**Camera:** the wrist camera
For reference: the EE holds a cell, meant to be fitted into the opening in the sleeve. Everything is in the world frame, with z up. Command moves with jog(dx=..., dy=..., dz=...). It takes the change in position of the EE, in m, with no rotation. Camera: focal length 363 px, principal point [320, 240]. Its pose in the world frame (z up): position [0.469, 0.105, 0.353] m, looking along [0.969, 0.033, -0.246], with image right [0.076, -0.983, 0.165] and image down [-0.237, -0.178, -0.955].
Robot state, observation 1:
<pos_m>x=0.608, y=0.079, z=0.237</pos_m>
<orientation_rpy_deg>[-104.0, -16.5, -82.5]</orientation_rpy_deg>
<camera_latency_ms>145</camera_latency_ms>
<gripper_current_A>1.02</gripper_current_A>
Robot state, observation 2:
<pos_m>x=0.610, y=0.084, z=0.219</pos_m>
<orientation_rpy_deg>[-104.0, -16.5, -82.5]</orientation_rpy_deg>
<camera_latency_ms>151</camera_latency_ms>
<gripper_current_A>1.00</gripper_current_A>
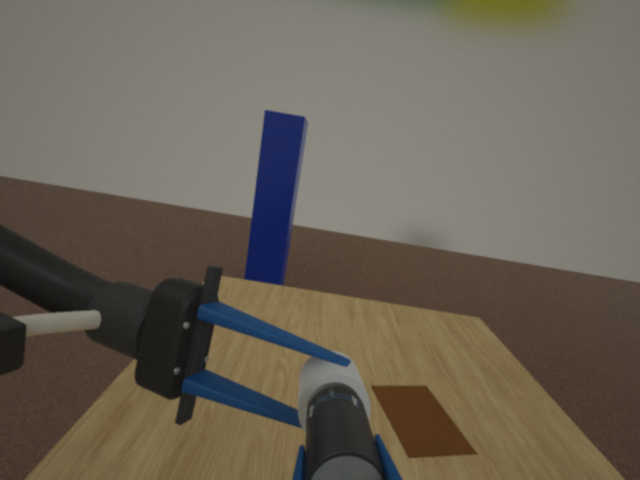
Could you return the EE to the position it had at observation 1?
jog(dx=-0.002, dy=-0.005, dz=0.018)

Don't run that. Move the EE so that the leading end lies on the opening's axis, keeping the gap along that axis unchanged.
jog(dx=-0.001, dy=-0.002, dz=-0.005)
